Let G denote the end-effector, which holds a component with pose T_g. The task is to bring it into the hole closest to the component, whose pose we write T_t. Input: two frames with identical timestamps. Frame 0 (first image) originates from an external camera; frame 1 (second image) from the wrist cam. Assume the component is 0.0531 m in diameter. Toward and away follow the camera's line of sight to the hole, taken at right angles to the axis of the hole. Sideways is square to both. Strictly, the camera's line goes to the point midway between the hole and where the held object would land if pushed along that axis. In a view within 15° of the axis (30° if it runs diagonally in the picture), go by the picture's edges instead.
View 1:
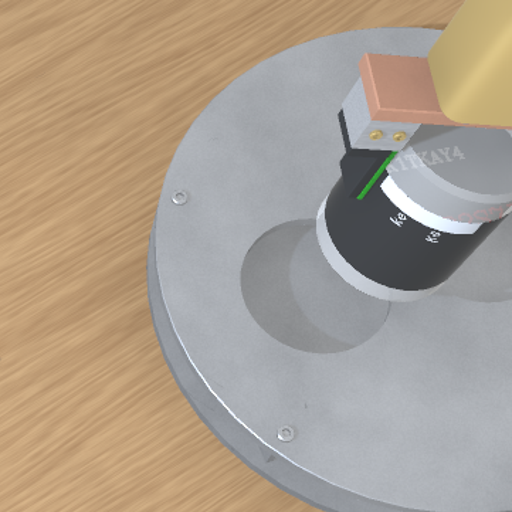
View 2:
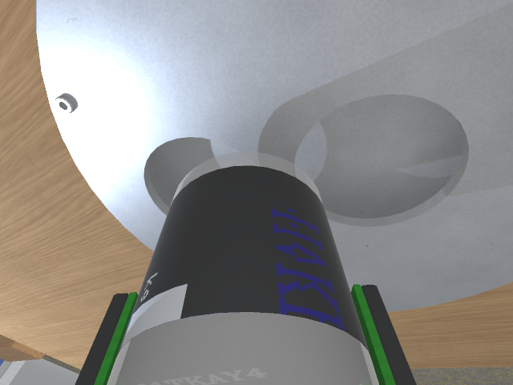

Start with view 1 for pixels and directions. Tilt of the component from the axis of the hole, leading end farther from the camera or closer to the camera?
closer
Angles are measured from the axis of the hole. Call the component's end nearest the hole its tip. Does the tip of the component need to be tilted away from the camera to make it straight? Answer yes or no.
yes
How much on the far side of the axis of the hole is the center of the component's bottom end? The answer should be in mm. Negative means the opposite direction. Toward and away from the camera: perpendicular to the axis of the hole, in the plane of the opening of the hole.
18.6
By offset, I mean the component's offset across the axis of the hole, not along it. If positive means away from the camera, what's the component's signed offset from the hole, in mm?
+18.6 mm
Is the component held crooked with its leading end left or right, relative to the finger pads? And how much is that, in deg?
0°
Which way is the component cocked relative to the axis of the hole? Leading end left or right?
left
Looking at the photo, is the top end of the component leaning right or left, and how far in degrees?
Right, 7°
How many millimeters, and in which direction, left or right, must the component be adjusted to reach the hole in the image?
13.6 mm, left
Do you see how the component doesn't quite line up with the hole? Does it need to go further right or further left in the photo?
It needs to go further left.
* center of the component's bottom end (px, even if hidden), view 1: [381, 242]
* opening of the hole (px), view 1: [316, 284]
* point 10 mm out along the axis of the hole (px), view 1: [322, 272]
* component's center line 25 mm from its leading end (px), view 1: [413, 204]
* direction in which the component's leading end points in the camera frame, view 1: [-0.17, 0.43, 0.89]
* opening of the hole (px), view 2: [207, 195]
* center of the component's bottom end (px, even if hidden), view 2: [247, 212]
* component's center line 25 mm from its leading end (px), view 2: [246, 269]
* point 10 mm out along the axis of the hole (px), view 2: [200, 211]
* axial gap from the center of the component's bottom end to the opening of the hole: 16.1 mm
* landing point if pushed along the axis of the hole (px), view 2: [255, 184]
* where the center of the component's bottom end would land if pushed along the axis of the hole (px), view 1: [369, 263]
